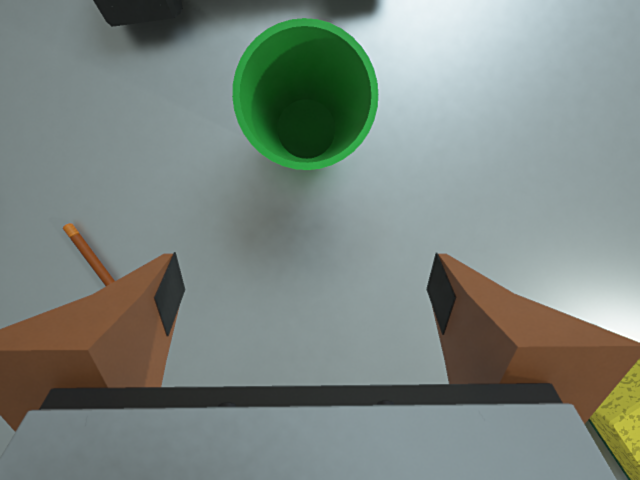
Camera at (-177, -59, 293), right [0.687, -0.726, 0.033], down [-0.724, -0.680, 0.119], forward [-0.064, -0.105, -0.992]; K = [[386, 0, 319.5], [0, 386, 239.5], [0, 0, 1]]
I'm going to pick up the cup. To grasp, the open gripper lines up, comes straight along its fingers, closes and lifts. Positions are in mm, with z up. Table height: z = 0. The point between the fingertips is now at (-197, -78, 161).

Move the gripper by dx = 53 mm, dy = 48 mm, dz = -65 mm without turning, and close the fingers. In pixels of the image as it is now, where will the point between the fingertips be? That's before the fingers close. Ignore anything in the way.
(309, 104)

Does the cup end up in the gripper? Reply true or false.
true
